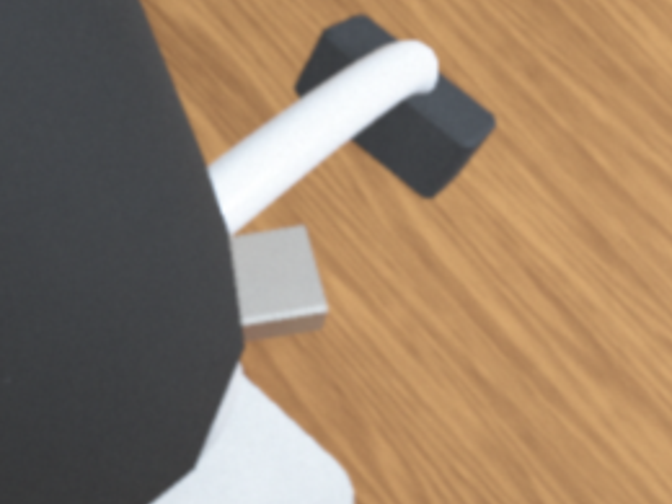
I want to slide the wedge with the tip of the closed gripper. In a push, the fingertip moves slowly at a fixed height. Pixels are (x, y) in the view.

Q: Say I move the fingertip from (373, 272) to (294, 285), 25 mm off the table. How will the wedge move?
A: It slides along with almost no turn.
